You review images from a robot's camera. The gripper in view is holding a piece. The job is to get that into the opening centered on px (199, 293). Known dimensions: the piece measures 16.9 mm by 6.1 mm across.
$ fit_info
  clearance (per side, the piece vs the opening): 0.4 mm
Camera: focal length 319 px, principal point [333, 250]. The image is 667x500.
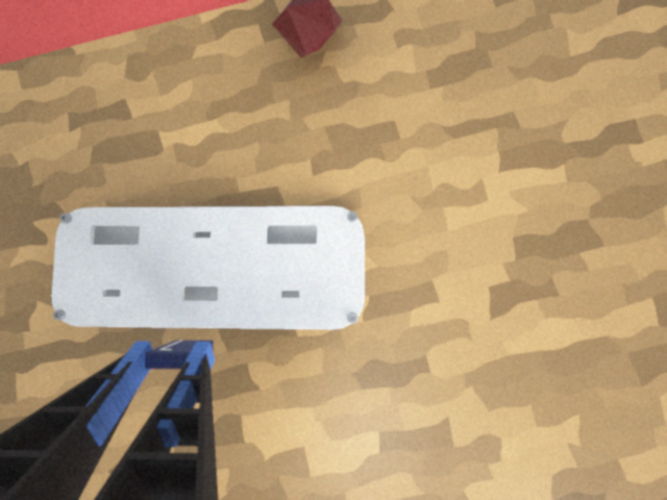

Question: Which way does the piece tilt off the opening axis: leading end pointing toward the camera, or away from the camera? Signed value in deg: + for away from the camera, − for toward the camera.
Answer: 4

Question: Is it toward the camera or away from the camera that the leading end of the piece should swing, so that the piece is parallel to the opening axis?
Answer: Toward

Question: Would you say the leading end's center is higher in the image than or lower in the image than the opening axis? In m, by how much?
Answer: Lower, 0.0223 m

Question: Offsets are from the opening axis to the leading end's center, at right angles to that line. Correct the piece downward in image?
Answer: No

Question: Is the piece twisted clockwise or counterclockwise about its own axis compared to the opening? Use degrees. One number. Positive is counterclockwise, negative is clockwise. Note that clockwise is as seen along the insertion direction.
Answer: 0

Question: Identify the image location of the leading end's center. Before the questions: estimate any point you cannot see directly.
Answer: [194, 346]

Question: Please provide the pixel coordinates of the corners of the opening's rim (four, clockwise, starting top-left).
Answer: [181, 286], [218, 286], [217, 301], [181, 300]

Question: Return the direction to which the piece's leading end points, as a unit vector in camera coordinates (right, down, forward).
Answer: [-0.03, 0.09, 1.00]

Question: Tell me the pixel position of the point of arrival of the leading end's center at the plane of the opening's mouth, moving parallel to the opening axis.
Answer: [205, 341]
